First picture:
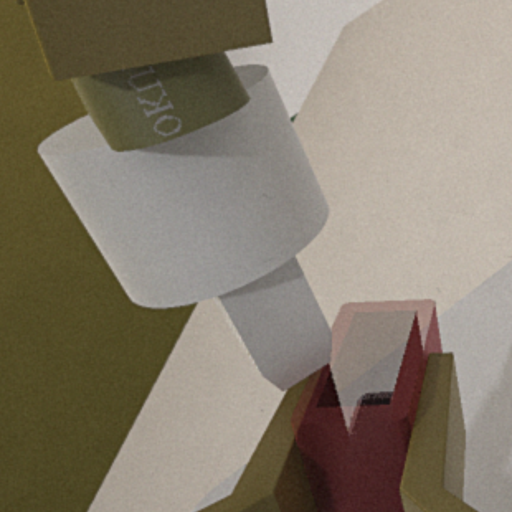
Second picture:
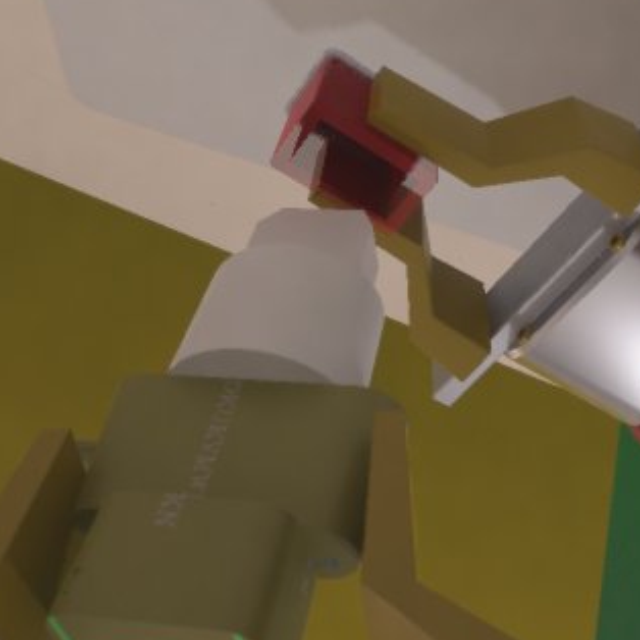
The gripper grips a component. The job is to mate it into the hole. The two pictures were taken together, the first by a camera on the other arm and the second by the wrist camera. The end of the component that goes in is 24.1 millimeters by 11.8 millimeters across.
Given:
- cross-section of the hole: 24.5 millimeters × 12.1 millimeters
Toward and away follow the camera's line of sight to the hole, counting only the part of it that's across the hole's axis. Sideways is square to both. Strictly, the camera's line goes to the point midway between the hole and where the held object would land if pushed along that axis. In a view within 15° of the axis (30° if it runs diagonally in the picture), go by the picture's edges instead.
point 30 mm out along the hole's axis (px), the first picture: [339, 207]
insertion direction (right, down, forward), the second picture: [0.01, -0.47, 0.88]
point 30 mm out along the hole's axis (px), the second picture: [338, 252]
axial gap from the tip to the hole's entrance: 2.2 mm
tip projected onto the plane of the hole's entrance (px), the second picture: [327, 218]
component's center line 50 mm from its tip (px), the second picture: [256, 422]
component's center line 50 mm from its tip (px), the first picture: [152, 91]
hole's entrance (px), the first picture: [370, 354]
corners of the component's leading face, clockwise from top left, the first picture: [253, 348], [297, 322], [331, 361], [283, 391]
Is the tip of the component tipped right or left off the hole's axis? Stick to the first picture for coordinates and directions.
right
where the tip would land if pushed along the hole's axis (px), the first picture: [293, 364]
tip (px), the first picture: [290, 354]
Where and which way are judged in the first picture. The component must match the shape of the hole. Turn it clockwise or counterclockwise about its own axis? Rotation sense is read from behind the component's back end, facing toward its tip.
clockwise
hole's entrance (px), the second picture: [354, 171]
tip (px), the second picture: [326, 224]
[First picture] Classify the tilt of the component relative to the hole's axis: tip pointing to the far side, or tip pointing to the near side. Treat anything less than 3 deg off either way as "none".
near side
